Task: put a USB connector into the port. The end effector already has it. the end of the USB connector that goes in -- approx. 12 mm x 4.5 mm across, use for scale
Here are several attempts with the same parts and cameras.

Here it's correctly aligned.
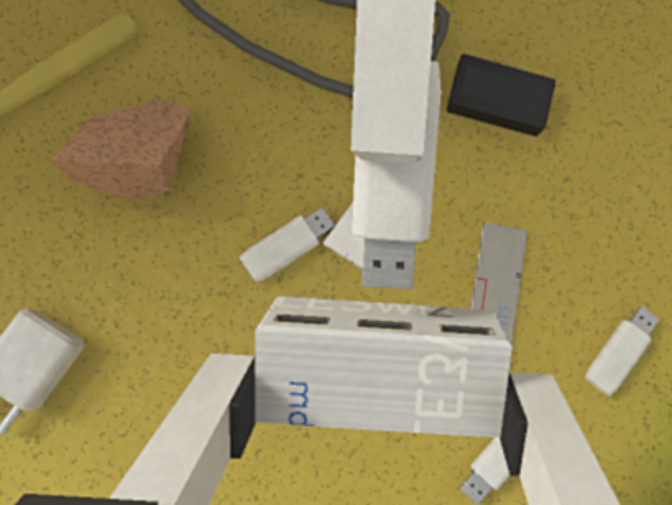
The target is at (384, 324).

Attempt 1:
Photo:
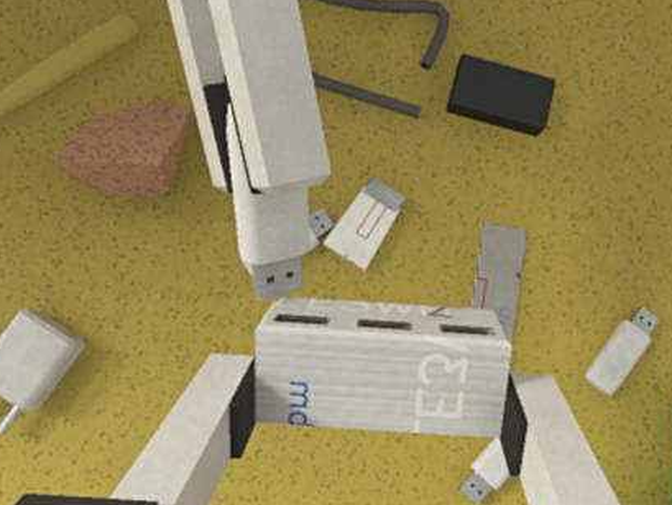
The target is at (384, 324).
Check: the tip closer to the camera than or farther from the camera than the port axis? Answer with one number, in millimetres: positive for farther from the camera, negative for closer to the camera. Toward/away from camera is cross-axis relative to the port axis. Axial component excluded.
19.4

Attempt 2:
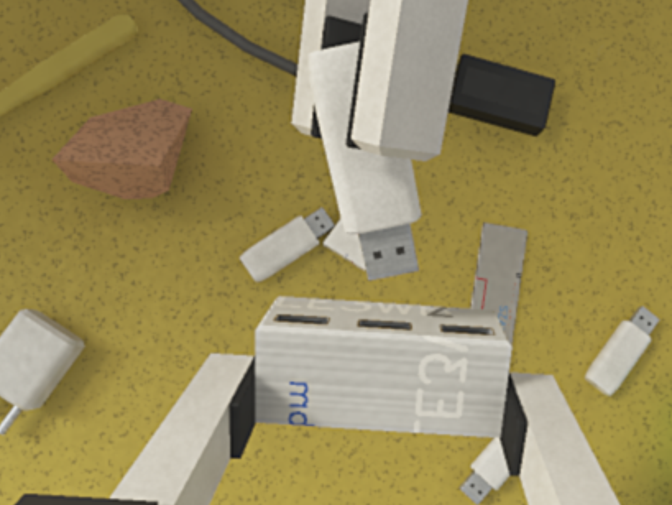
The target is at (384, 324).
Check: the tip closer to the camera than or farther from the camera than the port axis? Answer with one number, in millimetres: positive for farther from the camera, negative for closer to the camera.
-1.4

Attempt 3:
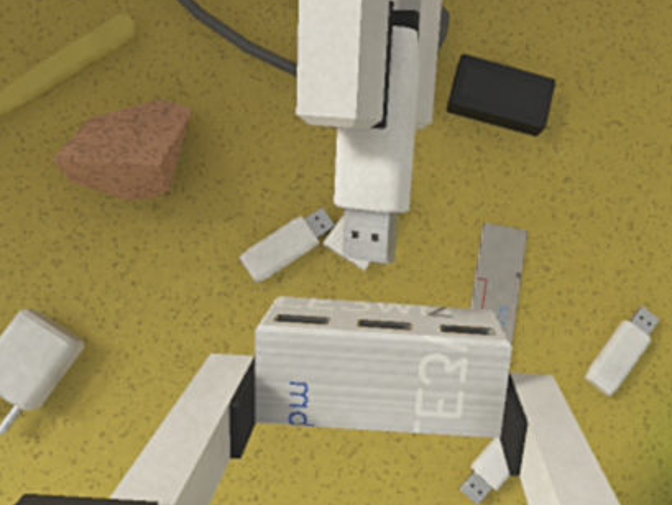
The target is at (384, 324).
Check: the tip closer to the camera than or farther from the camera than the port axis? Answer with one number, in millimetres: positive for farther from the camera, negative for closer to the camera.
0.4

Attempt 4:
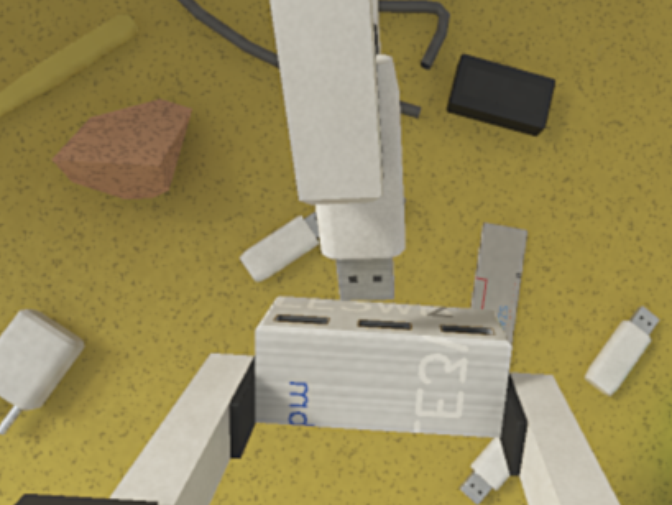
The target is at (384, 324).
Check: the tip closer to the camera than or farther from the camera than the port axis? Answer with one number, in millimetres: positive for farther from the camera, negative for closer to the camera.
-8.4

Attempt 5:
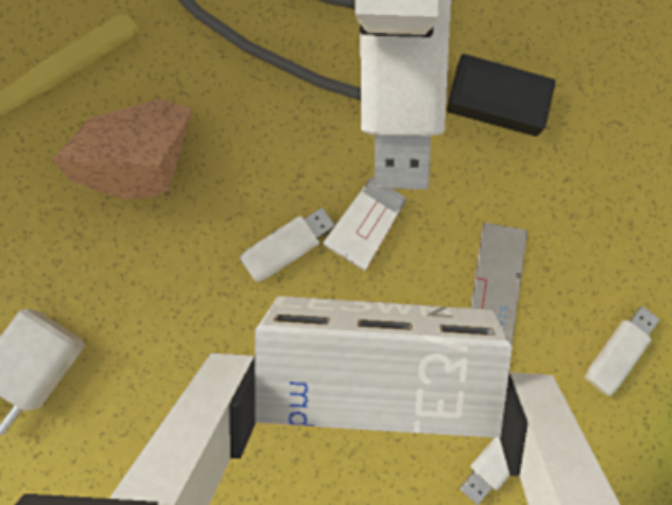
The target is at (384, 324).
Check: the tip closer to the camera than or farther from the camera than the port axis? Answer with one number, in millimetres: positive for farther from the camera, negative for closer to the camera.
-2.3
